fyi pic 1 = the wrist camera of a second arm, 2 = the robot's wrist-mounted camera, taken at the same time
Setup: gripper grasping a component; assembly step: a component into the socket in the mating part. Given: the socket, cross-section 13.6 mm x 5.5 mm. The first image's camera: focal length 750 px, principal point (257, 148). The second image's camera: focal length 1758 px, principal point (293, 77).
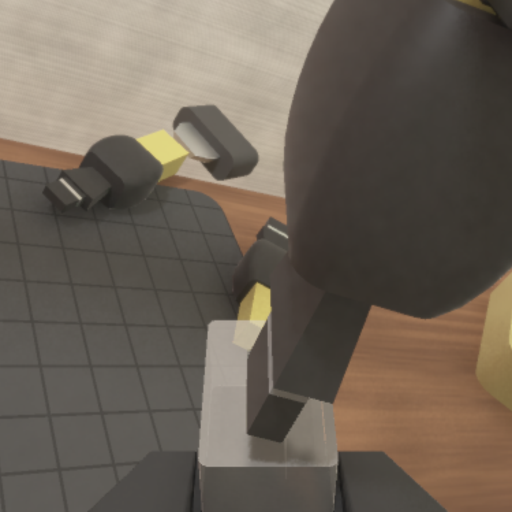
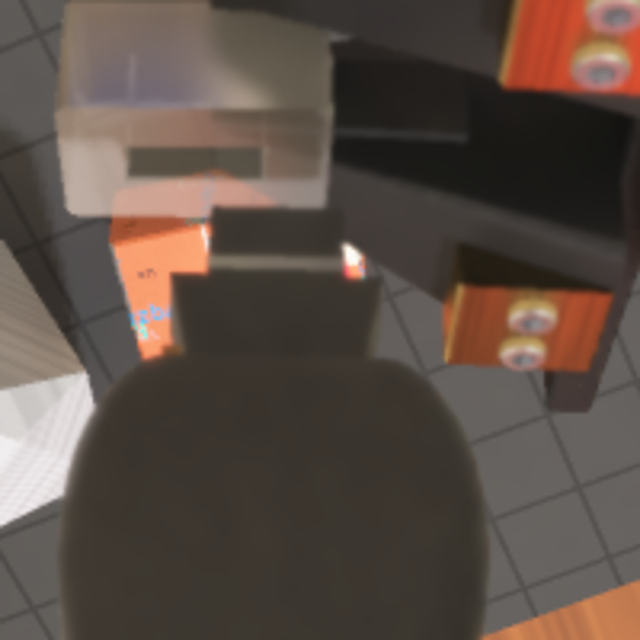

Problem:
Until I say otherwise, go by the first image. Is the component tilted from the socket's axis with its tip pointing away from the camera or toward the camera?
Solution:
toward

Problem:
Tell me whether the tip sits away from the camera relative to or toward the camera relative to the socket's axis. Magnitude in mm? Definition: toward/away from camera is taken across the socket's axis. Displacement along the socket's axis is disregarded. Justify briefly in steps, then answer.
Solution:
The first image: tip at (262, 399), socket at (267, 385)
The second image: tip at (276, 225), socket at (195, 165)
Let g be the gap along the axis, d the offset away from the first image's camera, and s the offset to the right in the first image
s ≈ -0.6 mm
In the first image it looks -1.8 mm out along the axis: 0.65 g + 0.76 d = -1.8
In the second image it looks 8.1 mm across the axis (right is positive): -1.0 d - 0.01 s = 8.1
Solving: g = 6.7 mm, d = -8.1 mm
=> 8.1 mm toward

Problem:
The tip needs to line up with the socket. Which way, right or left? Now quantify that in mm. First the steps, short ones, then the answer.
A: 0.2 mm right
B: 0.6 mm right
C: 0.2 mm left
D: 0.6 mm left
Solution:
Tip at (262, 399), socket at (267, 385)
Gap along the axis ≈ 6.7 mm
Pushed straight in, it lands at (262, 432)
Its miss has a component of 4.4 px left
Scale that way ≈ 7.0 px/mm
Offset = 4.4 / 7.0 = 0.6 mm
=> B

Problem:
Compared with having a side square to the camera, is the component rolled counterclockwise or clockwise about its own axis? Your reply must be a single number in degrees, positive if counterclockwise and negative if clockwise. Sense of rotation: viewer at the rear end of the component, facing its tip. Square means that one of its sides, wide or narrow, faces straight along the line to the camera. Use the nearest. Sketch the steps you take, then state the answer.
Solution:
Across its tip, its midline runs from (246, 395) to (278, 404)
Square to the camera, that would run from (247, 390) to (277, 409)
So it's rolled about 23° counterclockwise
=> +23

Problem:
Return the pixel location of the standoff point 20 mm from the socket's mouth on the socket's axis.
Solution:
(268, 283)

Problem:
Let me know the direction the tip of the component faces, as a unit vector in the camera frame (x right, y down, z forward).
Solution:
[-0.36, 0.81, 0.47]

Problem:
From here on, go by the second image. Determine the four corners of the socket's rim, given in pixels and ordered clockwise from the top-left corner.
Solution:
(125, 148), (263, 149), (262, 181), (128, 180)

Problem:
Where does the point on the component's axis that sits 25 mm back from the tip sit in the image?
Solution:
(274, 396)

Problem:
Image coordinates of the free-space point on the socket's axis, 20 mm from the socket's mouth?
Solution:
(190, 340)

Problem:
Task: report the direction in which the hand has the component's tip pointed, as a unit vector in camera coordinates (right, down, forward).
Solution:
[0.00, -0.52, 0.86]

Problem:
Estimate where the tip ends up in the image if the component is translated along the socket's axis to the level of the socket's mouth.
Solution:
(275, 169)

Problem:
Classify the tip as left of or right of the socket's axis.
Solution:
right

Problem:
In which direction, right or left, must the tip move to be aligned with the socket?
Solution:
left
